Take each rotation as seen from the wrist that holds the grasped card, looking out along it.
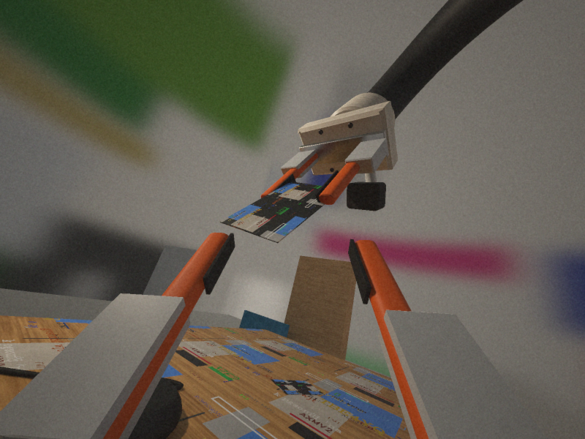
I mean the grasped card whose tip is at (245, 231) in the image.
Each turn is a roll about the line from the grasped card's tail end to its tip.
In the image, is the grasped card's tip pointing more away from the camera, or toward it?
toward
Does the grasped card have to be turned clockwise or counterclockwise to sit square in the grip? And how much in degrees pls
clockwise, 10°
